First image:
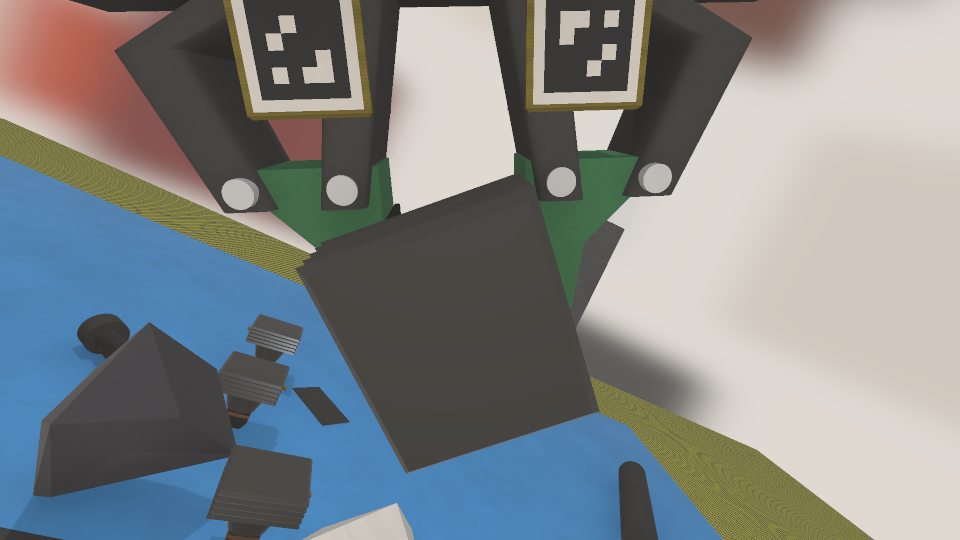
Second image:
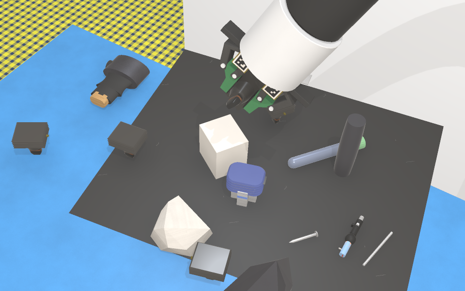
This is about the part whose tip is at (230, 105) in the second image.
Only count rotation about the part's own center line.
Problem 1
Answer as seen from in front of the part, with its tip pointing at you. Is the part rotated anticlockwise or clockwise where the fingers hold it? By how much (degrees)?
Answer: clockwise, 17.2°
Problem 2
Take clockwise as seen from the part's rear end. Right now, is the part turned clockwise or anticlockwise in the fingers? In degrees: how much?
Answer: anticlockwise, 17.2°
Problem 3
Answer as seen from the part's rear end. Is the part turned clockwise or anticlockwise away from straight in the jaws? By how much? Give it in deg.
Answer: anticlockwise, 17.2°
